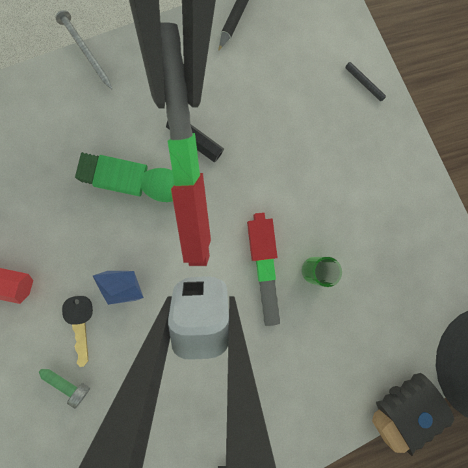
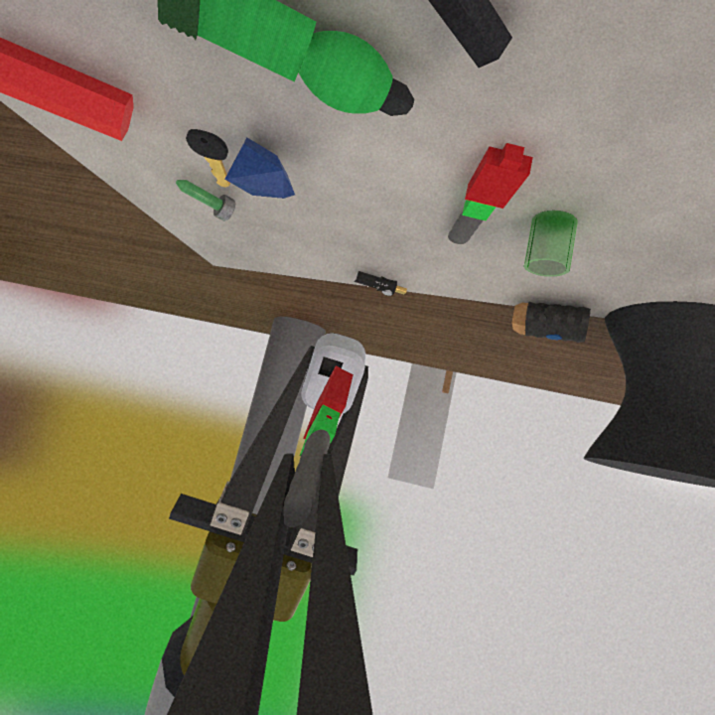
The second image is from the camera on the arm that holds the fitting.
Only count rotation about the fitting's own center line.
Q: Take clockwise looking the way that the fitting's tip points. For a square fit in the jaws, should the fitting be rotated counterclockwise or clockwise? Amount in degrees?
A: Counterclockwise, 26°
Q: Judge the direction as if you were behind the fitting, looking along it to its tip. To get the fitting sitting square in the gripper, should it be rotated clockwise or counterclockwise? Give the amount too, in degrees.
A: Counterclockwise, 26°
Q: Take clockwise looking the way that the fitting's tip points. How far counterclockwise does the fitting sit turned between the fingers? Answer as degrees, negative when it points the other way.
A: -26
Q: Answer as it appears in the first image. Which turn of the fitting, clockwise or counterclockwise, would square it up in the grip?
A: Counterclockwise
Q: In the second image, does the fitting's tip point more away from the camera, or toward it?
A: Away
